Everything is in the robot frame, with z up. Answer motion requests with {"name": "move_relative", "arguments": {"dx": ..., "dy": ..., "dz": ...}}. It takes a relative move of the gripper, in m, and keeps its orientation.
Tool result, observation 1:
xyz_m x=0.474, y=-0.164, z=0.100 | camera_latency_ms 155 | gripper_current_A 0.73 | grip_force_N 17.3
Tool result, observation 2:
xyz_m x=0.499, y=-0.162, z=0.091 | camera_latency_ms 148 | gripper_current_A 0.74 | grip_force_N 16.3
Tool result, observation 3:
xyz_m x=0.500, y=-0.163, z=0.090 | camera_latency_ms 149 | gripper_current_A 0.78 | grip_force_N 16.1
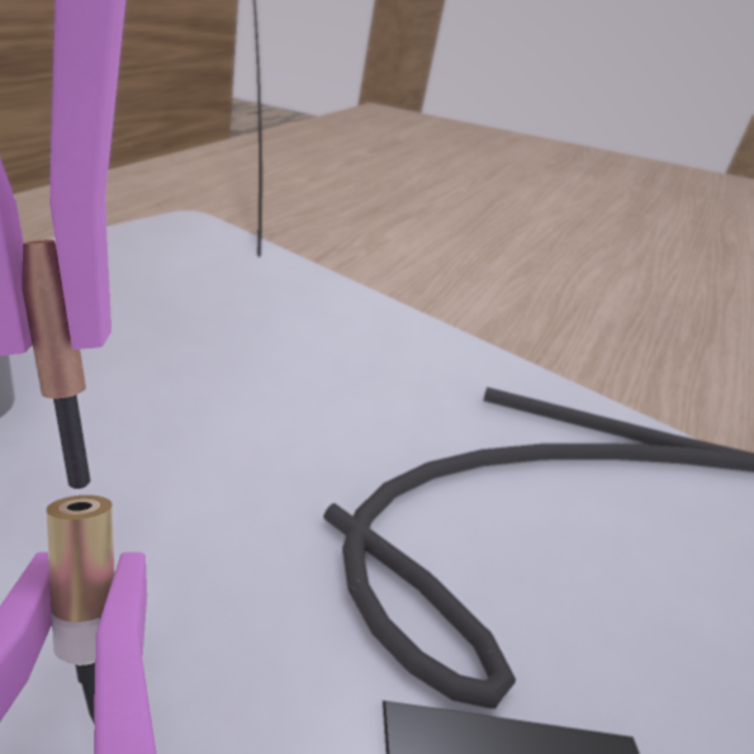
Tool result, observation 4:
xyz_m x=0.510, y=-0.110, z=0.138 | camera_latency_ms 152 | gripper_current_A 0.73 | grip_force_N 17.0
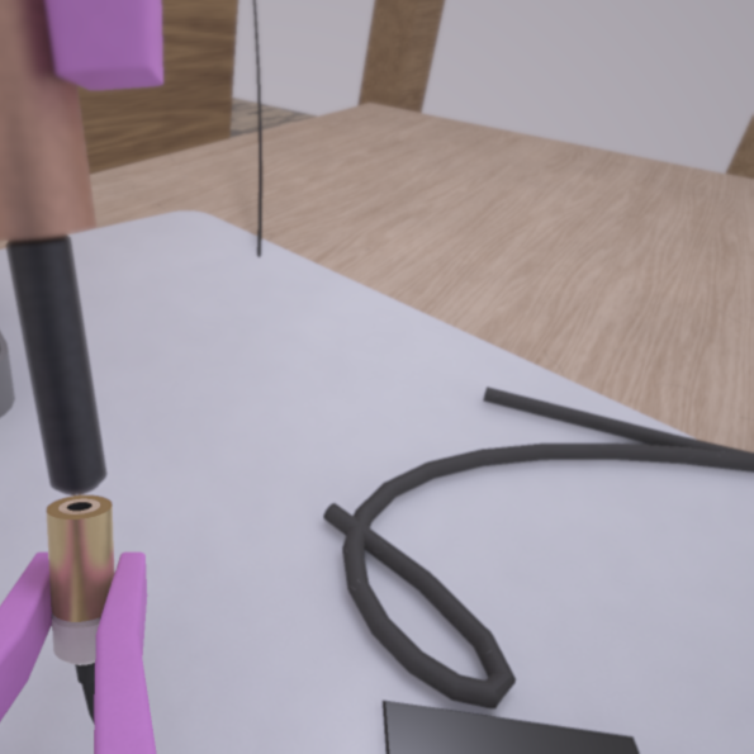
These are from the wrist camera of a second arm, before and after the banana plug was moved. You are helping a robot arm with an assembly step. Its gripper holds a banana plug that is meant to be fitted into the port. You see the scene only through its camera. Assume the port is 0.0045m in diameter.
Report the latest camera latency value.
152 ms
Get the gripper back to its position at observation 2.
{"name": "move_relative", "arguments": {"dx": -0.011, "dy": -0.052, "dz": -0.047}}
